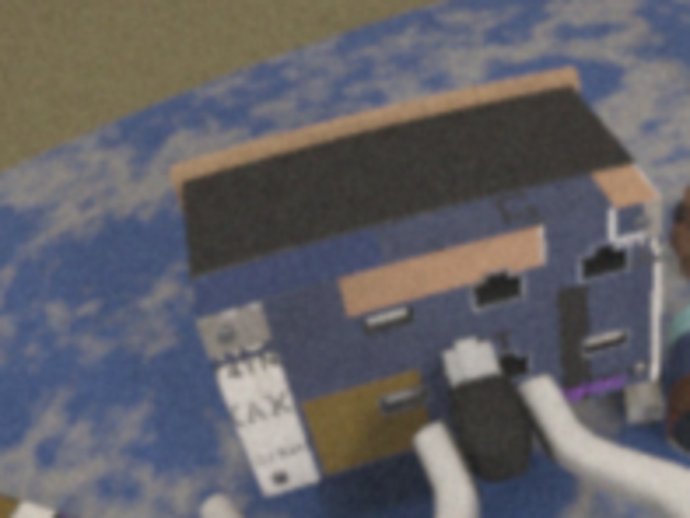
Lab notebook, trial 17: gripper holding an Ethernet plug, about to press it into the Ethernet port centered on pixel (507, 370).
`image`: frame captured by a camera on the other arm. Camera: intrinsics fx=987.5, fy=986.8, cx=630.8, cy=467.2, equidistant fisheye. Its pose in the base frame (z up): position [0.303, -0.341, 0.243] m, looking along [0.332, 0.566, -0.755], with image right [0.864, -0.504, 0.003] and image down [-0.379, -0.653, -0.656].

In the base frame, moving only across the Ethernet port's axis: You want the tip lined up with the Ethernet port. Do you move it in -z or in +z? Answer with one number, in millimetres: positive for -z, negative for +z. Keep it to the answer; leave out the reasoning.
10
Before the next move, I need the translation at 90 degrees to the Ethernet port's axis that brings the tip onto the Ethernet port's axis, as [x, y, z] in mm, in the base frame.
[9.8, -1.3, -9.8]
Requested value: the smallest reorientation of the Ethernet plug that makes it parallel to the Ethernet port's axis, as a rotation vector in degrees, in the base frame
[0, 0, 4]
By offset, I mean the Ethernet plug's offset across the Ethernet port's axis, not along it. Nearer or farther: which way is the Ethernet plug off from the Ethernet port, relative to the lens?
Nearer
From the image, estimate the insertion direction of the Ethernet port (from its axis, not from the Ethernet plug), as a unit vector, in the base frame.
[0.13, 0.99, 0.00]
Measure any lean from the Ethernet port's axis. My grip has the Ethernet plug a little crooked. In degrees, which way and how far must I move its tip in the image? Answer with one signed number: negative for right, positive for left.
4°
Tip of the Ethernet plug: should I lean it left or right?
Left.
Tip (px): (467, 355)
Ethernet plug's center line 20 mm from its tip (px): (485, 410)
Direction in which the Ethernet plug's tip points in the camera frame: [-0.33, -0.72, 0.62]
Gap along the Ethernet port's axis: 1 mm
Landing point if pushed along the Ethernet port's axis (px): (465, 352)
